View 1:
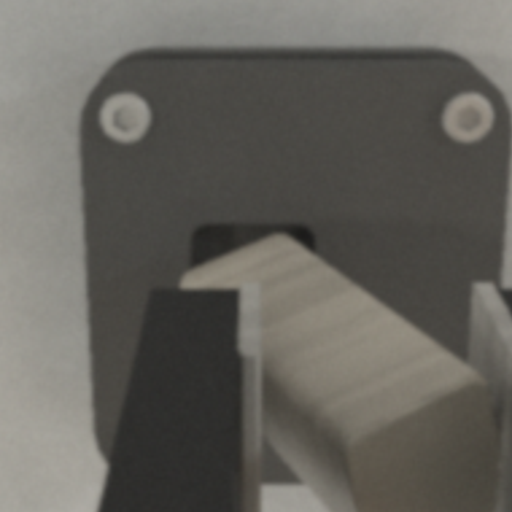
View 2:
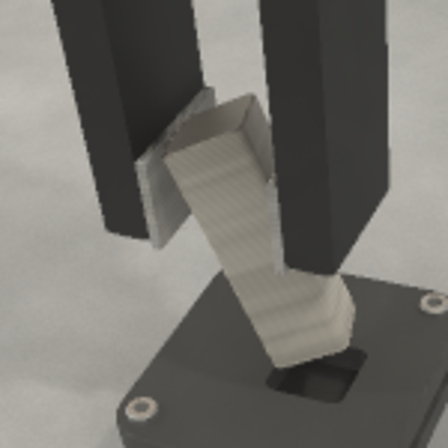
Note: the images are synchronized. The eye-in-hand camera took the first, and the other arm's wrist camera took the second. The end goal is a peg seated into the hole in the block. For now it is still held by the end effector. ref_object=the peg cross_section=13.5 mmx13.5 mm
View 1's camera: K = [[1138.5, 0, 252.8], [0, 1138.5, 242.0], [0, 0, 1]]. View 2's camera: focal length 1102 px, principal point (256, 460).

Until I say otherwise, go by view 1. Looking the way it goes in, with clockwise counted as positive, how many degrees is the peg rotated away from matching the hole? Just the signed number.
-16.7
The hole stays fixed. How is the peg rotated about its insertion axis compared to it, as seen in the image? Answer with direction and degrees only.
counterclockwise 16.7 degrees
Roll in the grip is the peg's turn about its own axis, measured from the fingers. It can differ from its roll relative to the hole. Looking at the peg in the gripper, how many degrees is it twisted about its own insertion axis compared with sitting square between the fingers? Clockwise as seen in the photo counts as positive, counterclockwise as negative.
-16.8°
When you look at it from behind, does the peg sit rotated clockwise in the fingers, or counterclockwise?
counterclockwise
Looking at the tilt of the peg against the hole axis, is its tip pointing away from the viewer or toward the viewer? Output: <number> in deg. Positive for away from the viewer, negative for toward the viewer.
0.6
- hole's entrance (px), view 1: (252, 283)
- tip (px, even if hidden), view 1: (248, 304)
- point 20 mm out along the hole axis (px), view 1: (252, 351)
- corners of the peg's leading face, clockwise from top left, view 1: (180, 277), (284, 232), (313, 330), (213, 375)
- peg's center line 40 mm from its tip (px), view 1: (427, 470)
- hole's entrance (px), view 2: (316, 369)
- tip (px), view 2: (316, 338)
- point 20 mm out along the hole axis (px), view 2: (309, 276)
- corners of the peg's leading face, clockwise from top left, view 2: (287, 326), (354, 306), (346, 350), (276, 369)
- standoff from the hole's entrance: 7.3 mm
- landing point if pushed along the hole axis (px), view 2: (318, 370)
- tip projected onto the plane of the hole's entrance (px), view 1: (249, 282)
